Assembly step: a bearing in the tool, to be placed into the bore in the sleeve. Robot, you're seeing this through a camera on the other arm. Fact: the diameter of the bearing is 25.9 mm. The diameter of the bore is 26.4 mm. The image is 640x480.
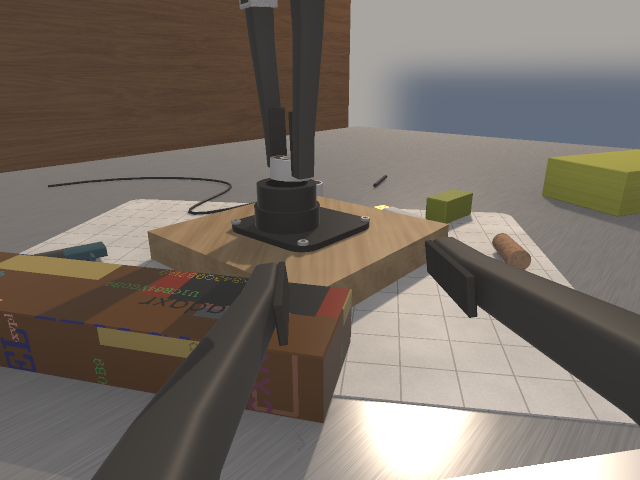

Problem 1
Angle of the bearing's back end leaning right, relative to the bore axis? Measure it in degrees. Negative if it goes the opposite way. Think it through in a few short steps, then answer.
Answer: Lower end at (290, 177)
10 mm back along its center line: (290, 162)
If it were straight, that would be at (289, 162)
The difference has a component of 0.7 px right
At about 1.58 px/mm, that's 0.7 / 1.58 = 0.4 mm
Its back end leans asin(0.4 / 10) = 2° that way, so its lower end points left
Final answer: 2

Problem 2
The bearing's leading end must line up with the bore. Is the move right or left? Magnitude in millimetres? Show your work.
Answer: Lower end at (290, 177), bore at (286, 182)
Gap along the axis ≈ 0.9 mm
Pushed straight in, it lands at (290, 179)
Its miss has a component of 3.9 px right
Scale that way ≈ 1.59 px/mm
Offset = 3.9 / 1.59 = 2.5 mm
Final answer: left, 2.5 mm
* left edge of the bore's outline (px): (265, 183)
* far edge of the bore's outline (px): (286, 178)
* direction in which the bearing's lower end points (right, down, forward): [-0.04, 0.95, 0.30]
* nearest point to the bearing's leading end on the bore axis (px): (286, 181)
